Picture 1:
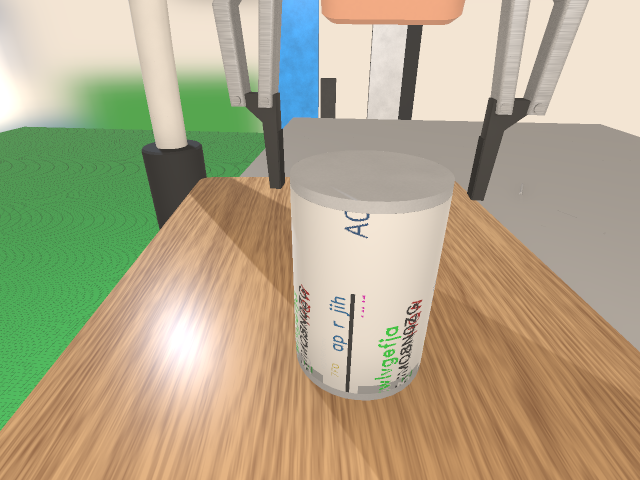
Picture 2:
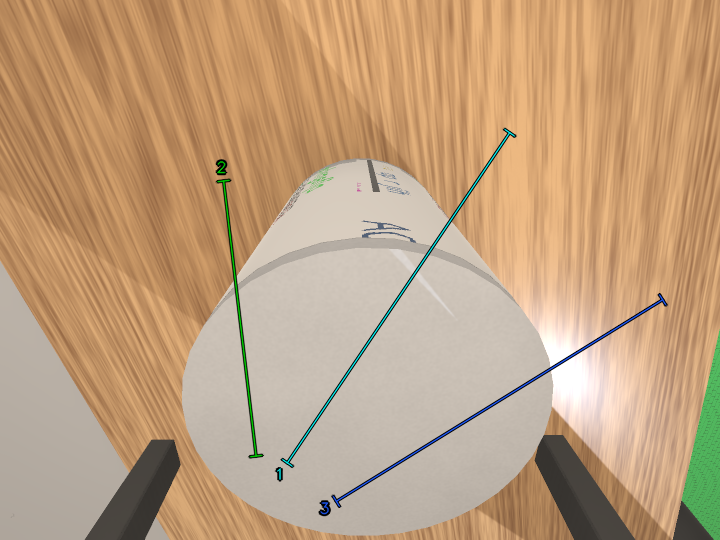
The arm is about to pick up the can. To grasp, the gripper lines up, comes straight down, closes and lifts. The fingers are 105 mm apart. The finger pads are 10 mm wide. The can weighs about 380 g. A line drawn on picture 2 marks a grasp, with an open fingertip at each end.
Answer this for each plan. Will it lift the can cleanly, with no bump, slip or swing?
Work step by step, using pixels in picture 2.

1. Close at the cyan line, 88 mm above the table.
Open fingertips: [287, 462] and [509, 132]
Way in: clear.
The fingers overlap it by 22 mm from their tips.
Width at the pads: 73 mm
Once gripped, the pads press on it head-on.
Weight: about 380 g
Center of mass: [363, 294], 3 mm horizontally from the middle of where it's gripped
The pads can hold that.
Answer: Yes
